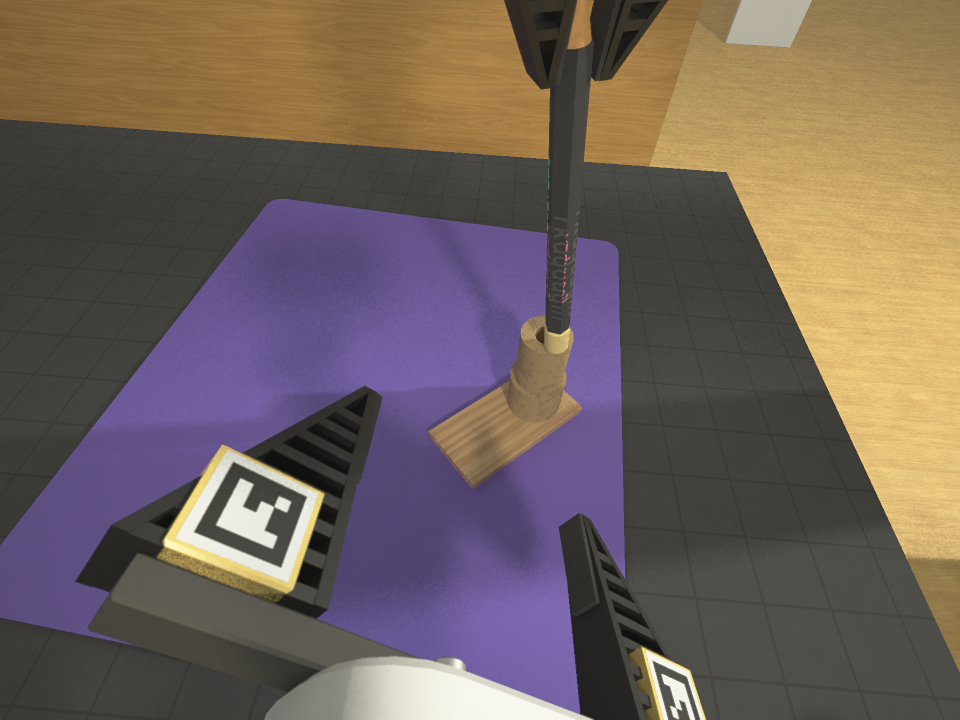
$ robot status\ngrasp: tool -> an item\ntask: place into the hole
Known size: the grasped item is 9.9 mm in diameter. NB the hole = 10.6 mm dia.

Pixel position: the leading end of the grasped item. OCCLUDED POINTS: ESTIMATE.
(556, 345)

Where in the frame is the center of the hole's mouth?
(547, 334)

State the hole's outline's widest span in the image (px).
25 px

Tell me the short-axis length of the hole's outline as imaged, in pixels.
18 px

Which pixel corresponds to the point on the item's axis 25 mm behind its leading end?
(558, 306)

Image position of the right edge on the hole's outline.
(559, 337)

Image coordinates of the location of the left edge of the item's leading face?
(546, 344)

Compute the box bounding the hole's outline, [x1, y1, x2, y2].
[535, 325, 559, 343]

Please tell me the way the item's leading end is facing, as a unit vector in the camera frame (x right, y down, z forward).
[0.10, 0.56, 0.82]

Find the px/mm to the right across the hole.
2.3

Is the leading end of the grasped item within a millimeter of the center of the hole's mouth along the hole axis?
yes

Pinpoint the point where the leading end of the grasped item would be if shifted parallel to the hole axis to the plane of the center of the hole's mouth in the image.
(555, 346)

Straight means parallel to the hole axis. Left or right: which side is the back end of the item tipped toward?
Left

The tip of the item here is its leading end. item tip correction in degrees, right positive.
-6

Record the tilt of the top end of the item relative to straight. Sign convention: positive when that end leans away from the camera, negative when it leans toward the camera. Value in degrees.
-7°

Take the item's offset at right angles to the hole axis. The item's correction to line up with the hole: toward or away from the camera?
Away
